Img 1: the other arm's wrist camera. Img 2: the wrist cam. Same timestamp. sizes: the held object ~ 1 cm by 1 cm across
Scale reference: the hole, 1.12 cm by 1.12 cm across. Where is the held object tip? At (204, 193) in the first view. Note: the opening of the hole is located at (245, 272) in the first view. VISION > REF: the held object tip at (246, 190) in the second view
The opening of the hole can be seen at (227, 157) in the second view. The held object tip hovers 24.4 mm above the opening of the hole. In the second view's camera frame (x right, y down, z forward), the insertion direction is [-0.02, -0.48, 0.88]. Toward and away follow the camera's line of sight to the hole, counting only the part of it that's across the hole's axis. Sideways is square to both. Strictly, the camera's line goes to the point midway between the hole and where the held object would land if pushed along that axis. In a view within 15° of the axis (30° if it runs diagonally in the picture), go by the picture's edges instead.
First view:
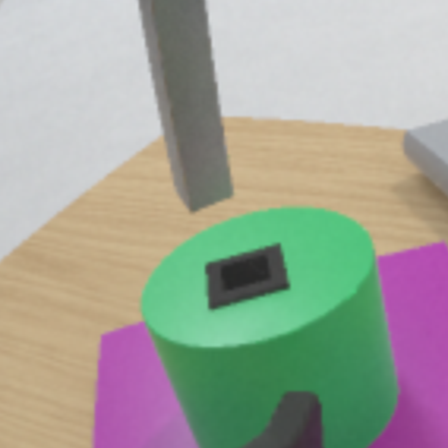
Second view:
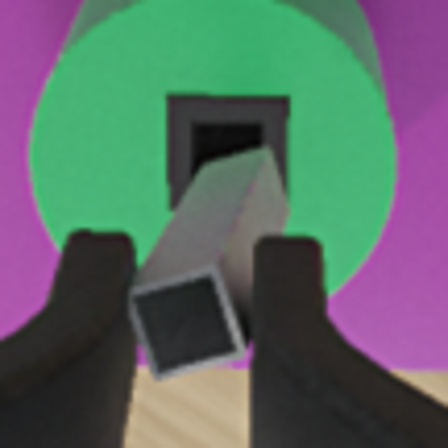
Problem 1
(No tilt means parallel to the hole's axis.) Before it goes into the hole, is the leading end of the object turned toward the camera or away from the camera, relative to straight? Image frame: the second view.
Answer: away

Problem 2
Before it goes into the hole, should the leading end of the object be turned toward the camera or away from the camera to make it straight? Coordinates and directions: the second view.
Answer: toward

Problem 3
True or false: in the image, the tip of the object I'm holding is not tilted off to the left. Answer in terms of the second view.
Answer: True

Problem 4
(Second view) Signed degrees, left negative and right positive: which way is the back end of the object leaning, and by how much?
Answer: -5°

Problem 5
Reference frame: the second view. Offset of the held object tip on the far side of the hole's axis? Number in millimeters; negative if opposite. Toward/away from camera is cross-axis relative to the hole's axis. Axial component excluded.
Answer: -5

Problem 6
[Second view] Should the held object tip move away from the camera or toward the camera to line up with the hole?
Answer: away

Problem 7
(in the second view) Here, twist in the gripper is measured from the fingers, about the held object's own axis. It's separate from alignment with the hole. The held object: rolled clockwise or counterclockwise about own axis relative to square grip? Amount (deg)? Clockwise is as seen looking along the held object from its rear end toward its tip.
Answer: counterclockwise, 19°

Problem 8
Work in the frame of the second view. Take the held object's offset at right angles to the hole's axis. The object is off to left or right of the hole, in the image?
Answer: Right

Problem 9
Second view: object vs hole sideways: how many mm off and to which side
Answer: 3 mm, right

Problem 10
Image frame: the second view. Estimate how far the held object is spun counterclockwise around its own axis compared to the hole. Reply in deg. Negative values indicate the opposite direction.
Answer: 18
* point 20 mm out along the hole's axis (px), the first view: (223, 197)
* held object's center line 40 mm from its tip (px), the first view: (174, 19)
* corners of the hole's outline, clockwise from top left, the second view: (189, 121), (264, 122), (263, 192), (191, 190)
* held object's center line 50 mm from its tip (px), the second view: (197, 297)
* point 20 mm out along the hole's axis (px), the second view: (223, 207)
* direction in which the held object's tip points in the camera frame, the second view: [0.06, -0.34, 0.94]
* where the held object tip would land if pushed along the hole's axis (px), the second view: (249, 130)
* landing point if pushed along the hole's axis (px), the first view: (232, 286)

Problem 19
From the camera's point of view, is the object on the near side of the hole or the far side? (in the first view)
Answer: The near side.

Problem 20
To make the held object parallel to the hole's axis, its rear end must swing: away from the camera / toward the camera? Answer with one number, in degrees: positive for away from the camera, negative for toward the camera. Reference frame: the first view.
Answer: 9
